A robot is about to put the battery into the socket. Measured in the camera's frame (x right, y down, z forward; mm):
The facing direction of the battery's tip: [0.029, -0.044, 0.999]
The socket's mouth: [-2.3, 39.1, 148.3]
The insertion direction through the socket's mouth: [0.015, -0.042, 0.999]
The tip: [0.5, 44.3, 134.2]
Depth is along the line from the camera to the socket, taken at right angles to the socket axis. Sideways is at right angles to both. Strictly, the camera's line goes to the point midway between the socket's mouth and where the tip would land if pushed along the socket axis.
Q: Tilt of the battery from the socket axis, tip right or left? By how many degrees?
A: 1° right
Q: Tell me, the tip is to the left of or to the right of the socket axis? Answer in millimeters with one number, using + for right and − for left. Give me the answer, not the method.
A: +3
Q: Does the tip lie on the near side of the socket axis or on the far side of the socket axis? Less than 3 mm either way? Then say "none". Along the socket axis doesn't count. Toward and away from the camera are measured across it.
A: far side
